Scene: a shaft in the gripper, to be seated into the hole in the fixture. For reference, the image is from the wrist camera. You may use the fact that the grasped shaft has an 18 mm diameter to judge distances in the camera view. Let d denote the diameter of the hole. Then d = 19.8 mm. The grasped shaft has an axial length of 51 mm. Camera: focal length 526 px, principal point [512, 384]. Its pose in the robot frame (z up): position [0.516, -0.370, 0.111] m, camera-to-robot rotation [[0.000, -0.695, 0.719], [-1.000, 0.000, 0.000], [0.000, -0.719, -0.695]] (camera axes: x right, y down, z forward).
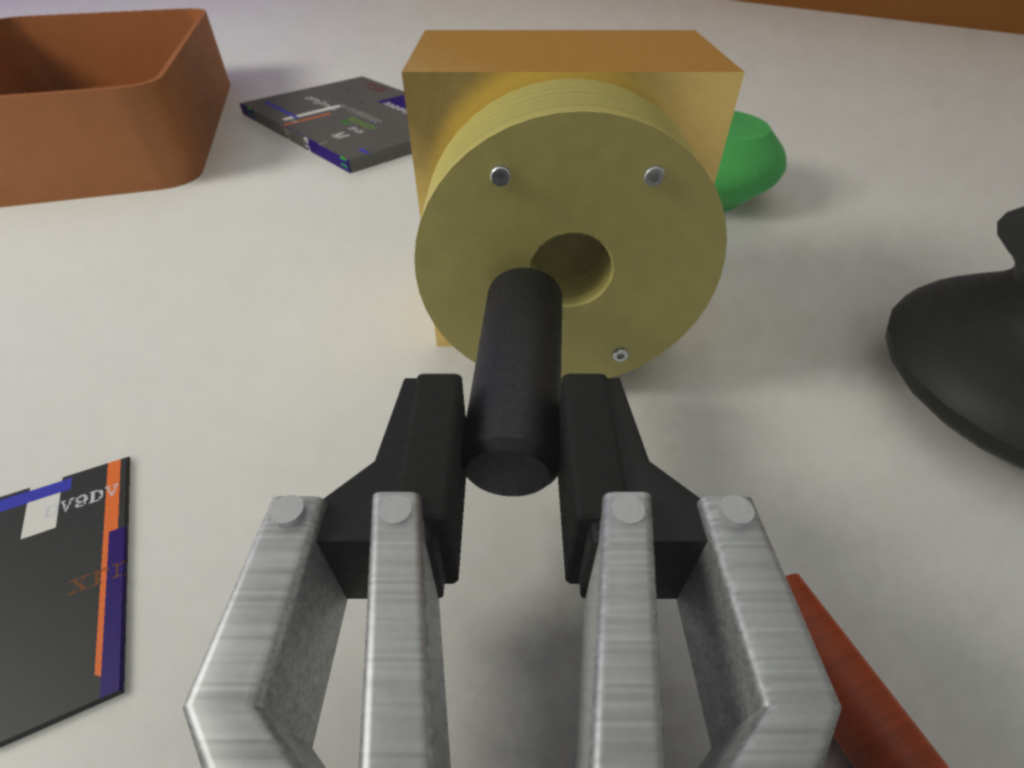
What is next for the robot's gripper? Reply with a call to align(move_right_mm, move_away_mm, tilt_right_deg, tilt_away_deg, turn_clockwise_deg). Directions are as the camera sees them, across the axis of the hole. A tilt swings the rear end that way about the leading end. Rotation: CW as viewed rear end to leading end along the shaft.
align(11.3, -2.6, 5, -3, 0)
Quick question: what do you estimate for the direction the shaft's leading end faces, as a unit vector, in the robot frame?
[0.99, -0.08, 0.06]
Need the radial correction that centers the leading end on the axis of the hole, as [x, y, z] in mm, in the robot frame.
[0.0, -10.9, 4.0]
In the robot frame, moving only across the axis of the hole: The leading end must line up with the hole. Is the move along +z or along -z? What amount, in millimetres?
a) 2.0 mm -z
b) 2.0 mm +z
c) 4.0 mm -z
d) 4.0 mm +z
d
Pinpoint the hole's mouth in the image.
[570, 272]
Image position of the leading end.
[525, 294]
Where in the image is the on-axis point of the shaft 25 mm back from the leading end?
[518, 369]
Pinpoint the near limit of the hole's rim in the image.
[568, 234]
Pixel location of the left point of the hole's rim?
[529, 276]
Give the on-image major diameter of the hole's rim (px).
83
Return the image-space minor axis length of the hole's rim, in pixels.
70
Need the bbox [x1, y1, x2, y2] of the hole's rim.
[529, 234, 611, 305]
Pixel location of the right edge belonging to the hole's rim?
[611, 267]
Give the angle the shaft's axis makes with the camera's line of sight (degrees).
38
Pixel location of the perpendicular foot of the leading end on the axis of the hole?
[571, 280]
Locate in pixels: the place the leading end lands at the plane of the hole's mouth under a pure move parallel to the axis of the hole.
[525, 286]
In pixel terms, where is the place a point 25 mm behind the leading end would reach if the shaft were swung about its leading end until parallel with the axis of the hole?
[527, 363]
